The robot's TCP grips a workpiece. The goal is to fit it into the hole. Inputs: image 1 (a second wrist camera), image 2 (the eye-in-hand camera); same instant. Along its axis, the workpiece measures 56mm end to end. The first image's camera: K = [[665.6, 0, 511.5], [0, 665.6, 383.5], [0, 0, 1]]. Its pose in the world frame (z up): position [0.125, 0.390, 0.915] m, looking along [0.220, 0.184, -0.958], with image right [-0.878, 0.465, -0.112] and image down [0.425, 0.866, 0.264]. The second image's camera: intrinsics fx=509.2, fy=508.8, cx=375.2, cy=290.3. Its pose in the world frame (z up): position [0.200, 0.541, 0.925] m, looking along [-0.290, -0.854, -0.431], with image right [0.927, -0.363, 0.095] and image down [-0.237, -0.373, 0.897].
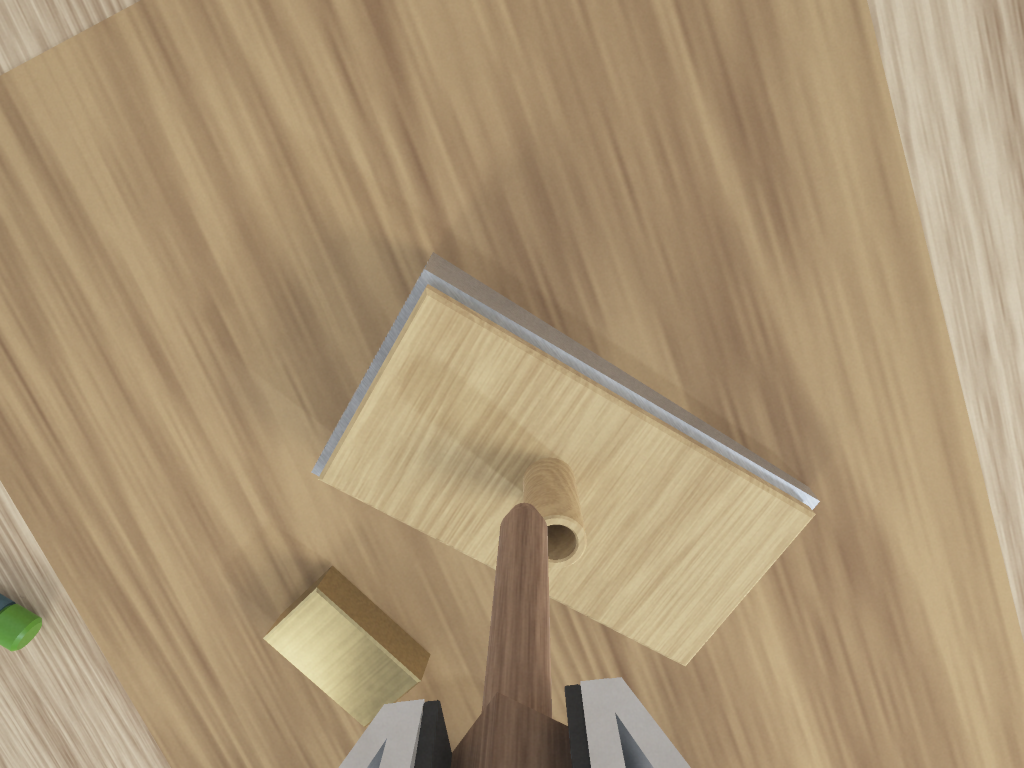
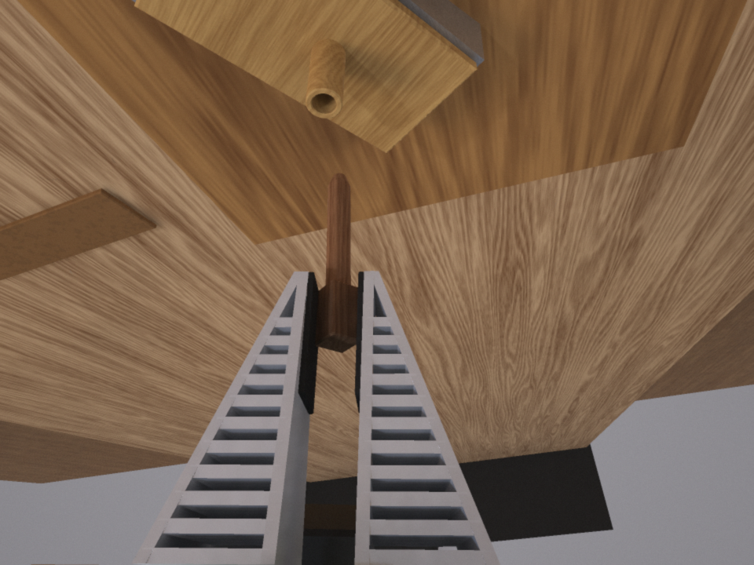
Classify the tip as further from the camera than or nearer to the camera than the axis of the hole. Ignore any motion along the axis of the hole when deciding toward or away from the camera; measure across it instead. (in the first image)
nearer

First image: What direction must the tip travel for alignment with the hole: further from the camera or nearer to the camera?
further

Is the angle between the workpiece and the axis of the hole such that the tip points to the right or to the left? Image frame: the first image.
right

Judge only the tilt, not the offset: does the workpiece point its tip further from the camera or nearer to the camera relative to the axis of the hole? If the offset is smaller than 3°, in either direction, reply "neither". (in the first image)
neither
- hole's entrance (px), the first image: (556, 543)
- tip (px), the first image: (524, 514)
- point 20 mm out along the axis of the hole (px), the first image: (564, 618)
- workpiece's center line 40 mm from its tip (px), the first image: (515, 742)
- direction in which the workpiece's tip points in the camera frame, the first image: [0.04, -0.34, 0.94]
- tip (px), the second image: (339, 177)
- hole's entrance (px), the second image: (324, 104)
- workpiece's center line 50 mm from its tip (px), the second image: (337, 324)
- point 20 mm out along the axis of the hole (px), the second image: (319, 153)
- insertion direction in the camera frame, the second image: [0.01, -0.86, 0.50]
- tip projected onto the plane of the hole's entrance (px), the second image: (341, 143)
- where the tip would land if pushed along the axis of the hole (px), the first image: (522, 469)
